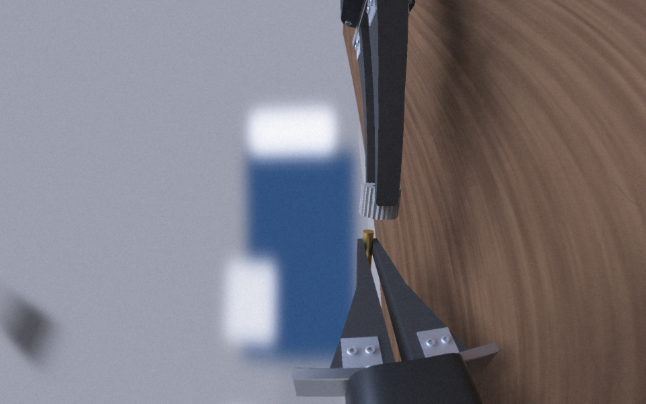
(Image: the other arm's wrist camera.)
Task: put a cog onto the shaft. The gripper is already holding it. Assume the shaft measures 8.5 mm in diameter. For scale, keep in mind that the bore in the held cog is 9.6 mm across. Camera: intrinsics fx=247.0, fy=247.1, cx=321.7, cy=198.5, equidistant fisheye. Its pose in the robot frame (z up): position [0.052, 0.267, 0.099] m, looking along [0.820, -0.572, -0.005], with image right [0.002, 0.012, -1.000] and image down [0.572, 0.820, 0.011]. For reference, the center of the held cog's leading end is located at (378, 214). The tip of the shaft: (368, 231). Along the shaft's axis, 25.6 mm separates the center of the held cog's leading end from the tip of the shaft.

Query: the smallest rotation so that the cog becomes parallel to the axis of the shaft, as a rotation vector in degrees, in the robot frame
[-2, 3, 0]
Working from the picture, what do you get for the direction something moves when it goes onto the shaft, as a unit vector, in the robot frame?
[0.75, 0.66, 0.01]
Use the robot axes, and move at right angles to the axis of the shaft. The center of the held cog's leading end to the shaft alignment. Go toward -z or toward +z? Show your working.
Move to the right ≈ -5.9 mm, along [-0.14, 0.17, -0.98]
Move away from the viewer ≈ 38.5 mm, along [0.65, -0.73, -0.22]
z: -5.9 × -0.98 + 38.5 × -0.22 = -2.7 mm
Answer: -z
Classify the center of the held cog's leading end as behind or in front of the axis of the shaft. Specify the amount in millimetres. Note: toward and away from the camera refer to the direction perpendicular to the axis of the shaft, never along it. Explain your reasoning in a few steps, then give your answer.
Leading end at (378, 214), shaft at (368, 231)
Gap along the axis ≈ 25.6 mm
Pushed straight on, it lands at (375, 253)
Its miss has a component of 21.6 px toward the viewer
Scale that way ≈ 0.56 px/mm
Offset = 21.6 / 0.56 = 38.6 mm
Answer: in front, 38.6 mm
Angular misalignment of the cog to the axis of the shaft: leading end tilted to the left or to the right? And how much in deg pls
left, 3°
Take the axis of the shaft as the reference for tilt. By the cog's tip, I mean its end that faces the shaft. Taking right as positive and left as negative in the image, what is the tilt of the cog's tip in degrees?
-3°
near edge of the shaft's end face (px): (368, 233)
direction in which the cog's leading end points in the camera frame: [-0.06, 0.97, 0.23]
